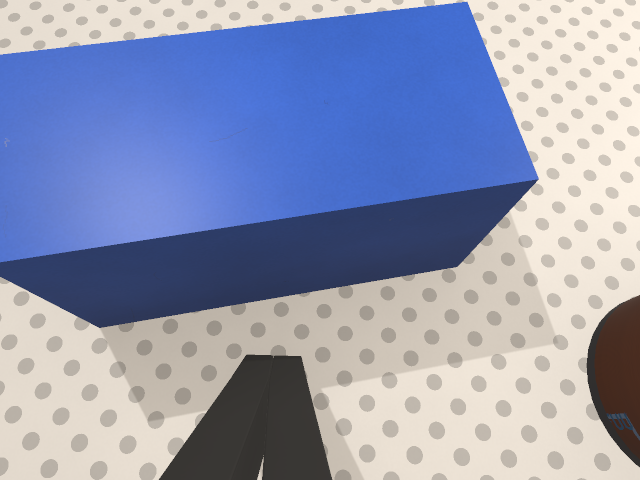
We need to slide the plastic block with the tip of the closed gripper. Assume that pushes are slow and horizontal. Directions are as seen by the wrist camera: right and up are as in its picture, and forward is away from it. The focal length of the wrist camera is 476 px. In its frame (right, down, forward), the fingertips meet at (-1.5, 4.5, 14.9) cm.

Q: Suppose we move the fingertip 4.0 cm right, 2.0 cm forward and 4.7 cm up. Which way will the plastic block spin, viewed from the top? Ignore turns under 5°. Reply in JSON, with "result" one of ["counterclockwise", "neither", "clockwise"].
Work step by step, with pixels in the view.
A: The push goes from (273, 384) to (389, 236).
In the view, it goes mostly up.
The center of mass is at (267, 179). Projected to the push's height, it's at (271, 209).
The push's line passes right of the center of mass.
Pushing up, right of the center of mass, turns it counterclockwise.
Answer: {"result": "counterclockwise"}

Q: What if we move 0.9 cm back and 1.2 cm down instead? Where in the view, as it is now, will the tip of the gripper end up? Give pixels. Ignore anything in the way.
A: (270, 433)
